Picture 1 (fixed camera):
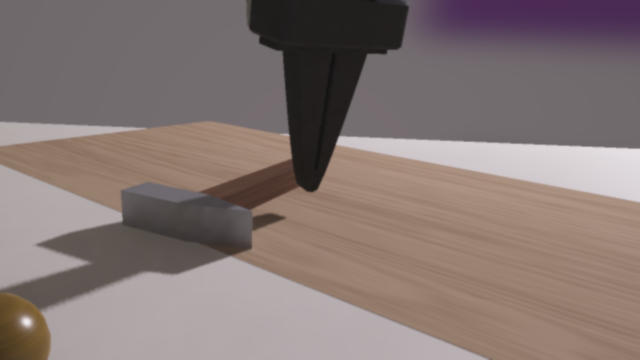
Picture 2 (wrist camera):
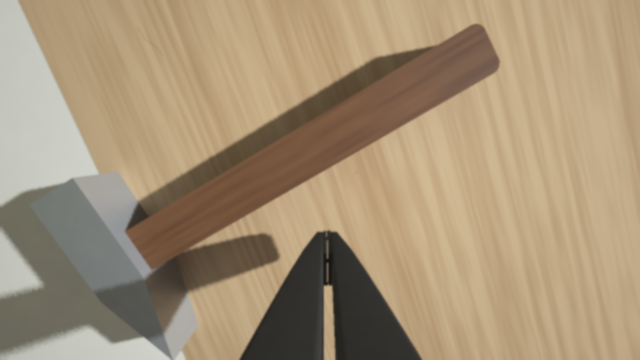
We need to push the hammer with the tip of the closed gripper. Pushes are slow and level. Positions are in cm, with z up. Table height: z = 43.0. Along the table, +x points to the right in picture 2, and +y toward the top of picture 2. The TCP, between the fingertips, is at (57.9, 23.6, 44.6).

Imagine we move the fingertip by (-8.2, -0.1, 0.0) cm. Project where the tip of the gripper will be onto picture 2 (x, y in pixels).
(163, 245)

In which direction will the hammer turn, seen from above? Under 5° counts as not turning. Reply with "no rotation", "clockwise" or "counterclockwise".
counterclockwise

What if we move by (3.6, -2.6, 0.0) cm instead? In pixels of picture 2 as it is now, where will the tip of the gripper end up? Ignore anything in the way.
(399, 295)
